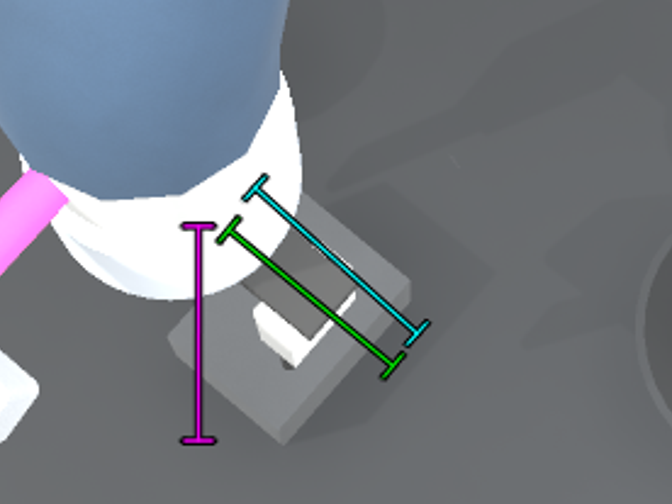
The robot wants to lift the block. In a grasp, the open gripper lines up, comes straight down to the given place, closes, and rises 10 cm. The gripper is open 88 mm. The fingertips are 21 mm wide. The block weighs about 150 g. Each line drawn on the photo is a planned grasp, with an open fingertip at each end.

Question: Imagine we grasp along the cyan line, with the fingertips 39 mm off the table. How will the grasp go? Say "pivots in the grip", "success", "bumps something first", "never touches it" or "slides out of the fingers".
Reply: never touches it
